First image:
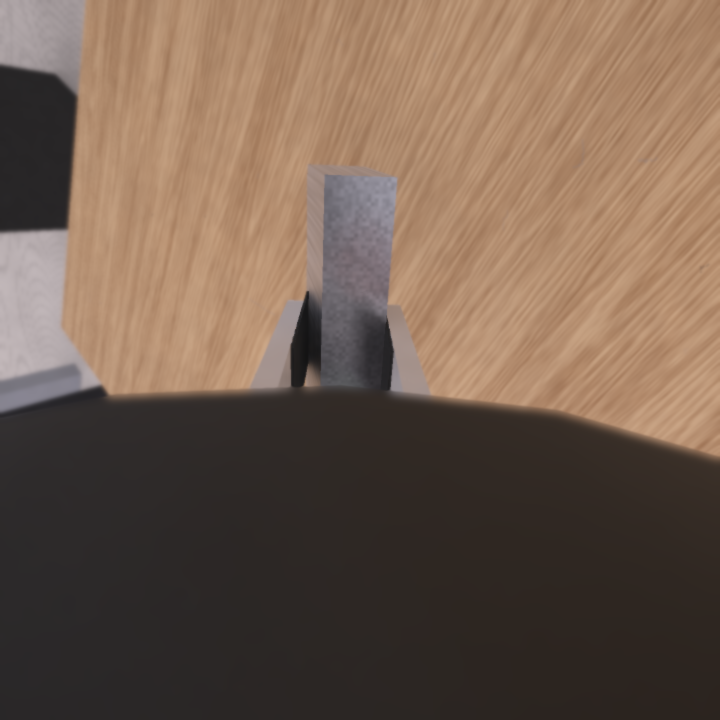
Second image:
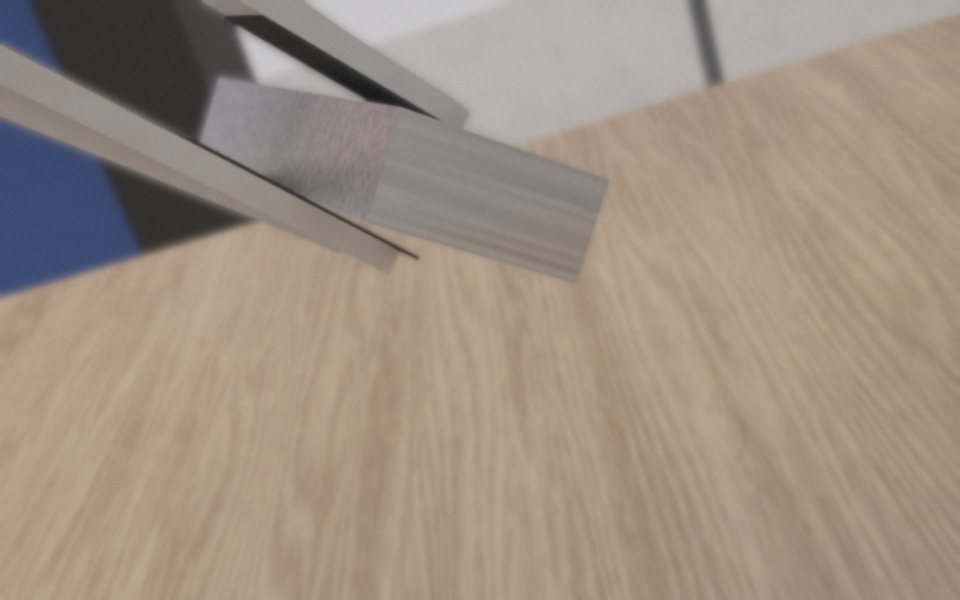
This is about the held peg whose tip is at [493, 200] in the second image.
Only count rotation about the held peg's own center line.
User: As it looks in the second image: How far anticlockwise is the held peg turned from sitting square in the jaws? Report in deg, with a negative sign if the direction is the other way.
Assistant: 11

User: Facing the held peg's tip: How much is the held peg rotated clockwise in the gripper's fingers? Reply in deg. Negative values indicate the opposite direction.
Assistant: -11

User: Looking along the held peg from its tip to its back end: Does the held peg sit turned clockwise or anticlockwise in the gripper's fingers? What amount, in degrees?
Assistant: anticlockwise, 11°

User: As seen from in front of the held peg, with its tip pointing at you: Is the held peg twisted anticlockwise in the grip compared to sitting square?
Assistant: yes
